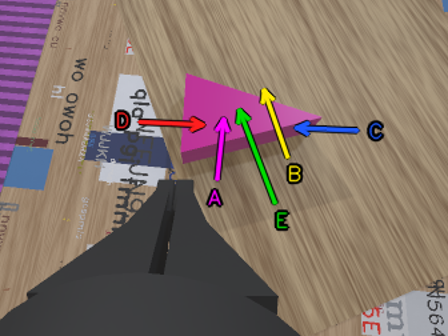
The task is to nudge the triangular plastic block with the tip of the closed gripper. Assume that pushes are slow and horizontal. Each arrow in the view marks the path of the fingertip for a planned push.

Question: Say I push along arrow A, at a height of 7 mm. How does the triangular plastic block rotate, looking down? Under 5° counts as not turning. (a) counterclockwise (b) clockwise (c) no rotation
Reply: b
